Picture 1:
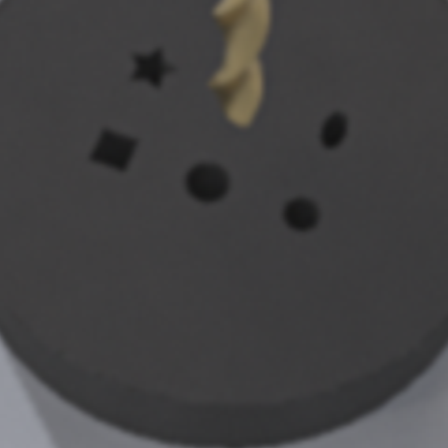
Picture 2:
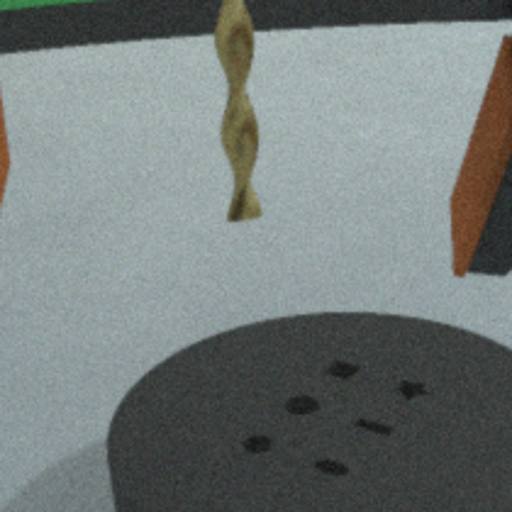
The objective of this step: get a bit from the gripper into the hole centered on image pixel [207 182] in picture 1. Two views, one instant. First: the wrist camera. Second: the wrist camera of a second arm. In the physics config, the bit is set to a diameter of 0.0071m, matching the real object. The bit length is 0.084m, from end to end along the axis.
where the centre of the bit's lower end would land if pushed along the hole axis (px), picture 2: (256, 408)
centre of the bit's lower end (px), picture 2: (244, 217)
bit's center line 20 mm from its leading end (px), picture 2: (238, 115)
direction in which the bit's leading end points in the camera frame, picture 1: [-0.11, 0.45, 0.89]
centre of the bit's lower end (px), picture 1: (233, 105)
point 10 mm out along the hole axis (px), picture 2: (300, 362)
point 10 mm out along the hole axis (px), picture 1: (209, 154)
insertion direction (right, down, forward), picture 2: [0.03, 0.84, 0.55]
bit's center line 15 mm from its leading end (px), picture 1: (238, 50)
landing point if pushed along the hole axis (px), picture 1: (224, 232)
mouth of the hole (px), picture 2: (302, 405)
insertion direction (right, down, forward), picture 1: [-0.11, 0.45, 0.89]

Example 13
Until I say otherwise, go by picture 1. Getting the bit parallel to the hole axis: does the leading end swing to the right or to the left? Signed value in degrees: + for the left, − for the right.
0

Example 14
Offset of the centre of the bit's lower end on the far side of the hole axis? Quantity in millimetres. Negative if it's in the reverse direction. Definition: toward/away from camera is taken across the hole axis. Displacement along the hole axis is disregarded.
-9

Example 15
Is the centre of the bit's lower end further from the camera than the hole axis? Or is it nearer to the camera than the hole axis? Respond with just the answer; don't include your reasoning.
nearer
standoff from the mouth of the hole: 42 mm

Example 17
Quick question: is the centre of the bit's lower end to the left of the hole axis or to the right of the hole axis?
right
